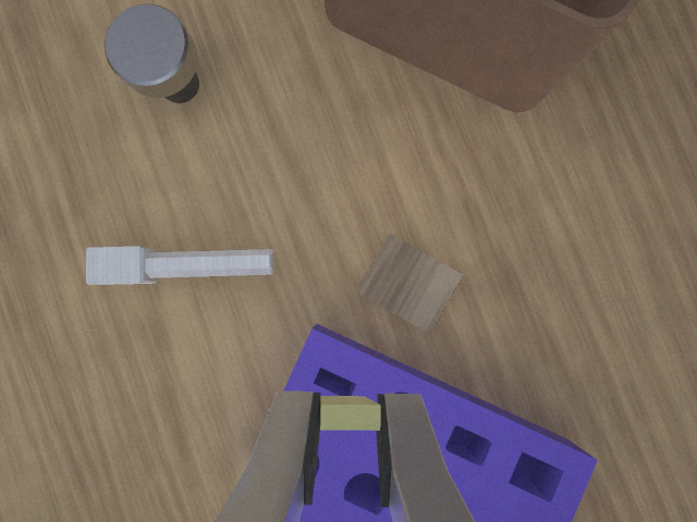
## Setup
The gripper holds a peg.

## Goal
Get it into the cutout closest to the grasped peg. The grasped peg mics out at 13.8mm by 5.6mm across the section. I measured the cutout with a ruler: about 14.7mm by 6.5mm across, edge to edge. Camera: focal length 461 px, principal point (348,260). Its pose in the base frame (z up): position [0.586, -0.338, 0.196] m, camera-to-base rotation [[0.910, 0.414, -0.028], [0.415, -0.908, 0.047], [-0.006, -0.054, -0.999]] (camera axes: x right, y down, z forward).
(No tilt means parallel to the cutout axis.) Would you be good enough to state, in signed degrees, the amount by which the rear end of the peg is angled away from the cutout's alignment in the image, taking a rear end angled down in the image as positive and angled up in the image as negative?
-10°
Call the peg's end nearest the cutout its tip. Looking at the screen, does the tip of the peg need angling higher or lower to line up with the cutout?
Higher
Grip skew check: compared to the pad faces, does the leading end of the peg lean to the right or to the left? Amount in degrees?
4° left
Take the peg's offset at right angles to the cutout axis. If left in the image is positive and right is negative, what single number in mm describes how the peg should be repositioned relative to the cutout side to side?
+3.3 mm
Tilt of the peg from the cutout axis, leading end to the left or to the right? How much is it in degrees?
4° left
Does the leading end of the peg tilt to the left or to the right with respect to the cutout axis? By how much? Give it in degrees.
4° left
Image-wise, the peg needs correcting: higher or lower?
Higher
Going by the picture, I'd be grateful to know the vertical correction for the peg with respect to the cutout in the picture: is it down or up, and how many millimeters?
Up, 1.1 mm
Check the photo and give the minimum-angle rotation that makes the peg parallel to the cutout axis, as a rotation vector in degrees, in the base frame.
[11, 1, 0]
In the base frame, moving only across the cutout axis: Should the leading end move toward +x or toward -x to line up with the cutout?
-x
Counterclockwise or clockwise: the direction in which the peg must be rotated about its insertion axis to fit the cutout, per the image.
clockwise
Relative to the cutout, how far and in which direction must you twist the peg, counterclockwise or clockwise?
Twist it 23° clockwise.
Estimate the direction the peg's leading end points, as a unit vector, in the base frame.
[0.01, -0.19, -0.98]
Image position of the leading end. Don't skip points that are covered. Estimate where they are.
(342,405)
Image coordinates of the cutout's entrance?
(334,383)
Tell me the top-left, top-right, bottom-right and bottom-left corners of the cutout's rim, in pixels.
(320,367), (356,384), (349,400), (313,383)
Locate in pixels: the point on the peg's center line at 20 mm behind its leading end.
(345,410)
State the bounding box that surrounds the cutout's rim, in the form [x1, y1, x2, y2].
[313, 367, 356, 400]
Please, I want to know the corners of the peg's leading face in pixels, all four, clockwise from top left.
(320,395), (364,396), (364,414), (320,414)
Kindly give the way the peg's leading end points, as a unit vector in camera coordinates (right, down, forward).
[-0.06, 0.23, 0.97]
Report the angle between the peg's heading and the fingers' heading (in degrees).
32
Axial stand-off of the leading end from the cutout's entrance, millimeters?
Unclear from nearly end-on: roughly 14 to 32 mm. A look from the side would help.
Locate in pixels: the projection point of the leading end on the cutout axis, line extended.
(331,401)
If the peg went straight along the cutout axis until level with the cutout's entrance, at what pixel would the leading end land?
(343,386)
